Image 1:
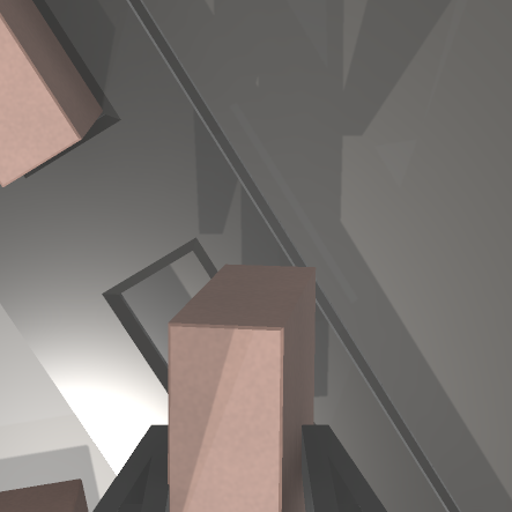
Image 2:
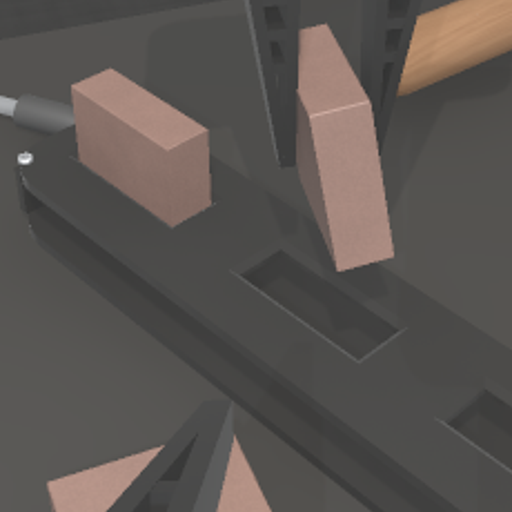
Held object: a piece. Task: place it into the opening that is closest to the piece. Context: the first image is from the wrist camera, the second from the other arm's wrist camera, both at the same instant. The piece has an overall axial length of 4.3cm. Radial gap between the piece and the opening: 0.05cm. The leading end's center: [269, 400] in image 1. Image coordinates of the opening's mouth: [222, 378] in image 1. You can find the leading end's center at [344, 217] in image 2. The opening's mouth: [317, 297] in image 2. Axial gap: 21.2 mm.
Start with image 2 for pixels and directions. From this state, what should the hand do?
Tilt the piece's tail end 10 degrees to the right and 4 degrees toward the viewer, pivoting on its leading end. Twist it 32 degrees anticlockwise, as seen from its tail end. Move the piece 6.2 mm to the left and 6.3 mm toward the viewer. Then slide it straight in.
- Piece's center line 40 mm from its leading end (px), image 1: [227, 490]
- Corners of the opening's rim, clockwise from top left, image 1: [118, 297], [192, 253], [323, 457], [250, 499]
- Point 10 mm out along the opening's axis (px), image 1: [221, 400]
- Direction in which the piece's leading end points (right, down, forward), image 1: [0.15, -0.09, 0.98]
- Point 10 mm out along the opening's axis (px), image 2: [318, 267]
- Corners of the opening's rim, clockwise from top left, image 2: [239, 270], [280, 244], [400, 325], [358, 355]
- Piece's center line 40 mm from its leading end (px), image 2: [320, 78]
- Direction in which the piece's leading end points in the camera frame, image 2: [0.13, 0.84, 0.53]
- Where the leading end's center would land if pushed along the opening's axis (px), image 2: [342, 281]
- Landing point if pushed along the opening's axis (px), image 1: [266, 353]
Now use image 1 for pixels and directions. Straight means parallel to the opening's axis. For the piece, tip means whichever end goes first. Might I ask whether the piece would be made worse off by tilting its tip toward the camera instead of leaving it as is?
No
